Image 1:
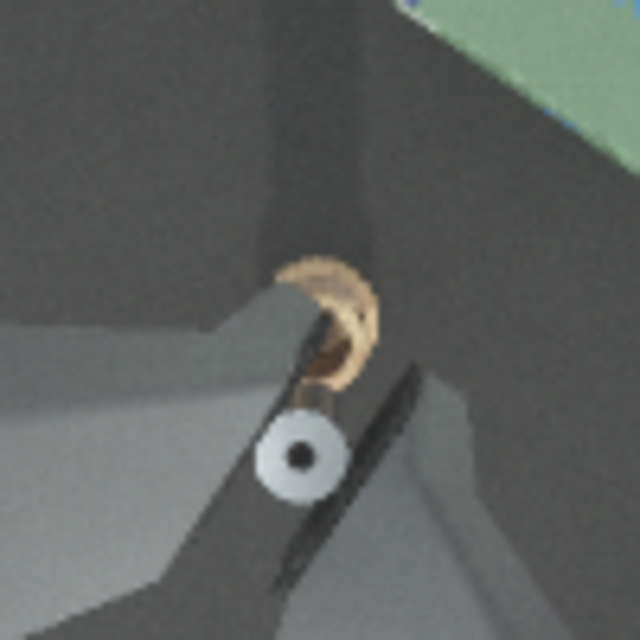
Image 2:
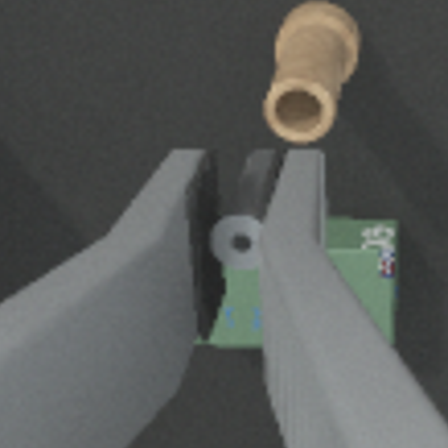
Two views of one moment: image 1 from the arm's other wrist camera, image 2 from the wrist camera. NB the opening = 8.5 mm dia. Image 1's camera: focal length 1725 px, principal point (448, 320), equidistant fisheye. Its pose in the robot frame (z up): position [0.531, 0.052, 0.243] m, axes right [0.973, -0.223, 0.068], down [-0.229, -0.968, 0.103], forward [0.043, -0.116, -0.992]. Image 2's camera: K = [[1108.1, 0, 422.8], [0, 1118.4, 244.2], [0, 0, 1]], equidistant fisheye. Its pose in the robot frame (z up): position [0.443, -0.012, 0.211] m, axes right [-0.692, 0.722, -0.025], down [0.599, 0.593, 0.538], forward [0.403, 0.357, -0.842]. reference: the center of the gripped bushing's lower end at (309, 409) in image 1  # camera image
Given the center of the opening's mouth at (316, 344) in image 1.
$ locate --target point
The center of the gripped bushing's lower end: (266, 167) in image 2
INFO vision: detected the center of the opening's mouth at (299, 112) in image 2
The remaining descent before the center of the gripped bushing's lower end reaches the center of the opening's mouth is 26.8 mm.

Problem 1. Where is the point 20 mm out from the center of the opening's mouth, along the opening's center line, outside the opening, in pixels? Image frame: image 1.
(315, 365)

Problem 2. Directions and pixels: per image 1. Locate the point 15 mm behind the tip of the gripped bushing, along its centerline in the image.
(304, 438)

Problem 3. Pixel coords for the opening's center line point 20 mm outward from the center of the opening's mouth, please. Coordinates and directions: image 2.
(284, 166)

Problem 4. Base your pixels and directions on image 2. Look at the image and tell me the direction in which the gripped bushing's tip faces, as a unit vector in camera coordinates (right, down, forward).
[0.03, -0.50, 0.87]

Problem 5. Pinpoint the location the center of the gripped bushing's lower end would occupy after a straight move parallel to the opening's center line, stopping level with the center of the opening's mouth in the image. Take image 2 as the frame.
(289, 94)

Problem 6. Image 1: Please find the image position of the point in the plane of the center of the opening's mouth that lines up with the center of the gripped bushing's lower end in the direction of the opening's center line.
(312, 375)

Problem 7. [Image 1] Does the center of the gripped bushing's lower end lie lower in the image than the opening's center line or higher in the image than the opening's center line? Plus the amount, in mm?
3.8 mm lower

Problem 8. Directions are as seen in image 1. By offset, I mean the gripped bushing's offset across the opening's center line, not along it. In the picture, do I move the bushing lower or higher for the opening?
Move it higher in the picture.

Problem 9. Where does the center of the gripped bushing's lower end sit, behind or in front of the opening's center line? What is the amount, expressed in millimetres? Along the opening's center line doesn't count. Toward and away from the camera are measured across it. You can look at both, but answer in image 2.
2.8 mm in front

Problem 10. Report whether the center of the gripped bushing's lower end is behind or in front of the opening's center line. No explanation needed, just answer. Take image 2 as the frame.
In front
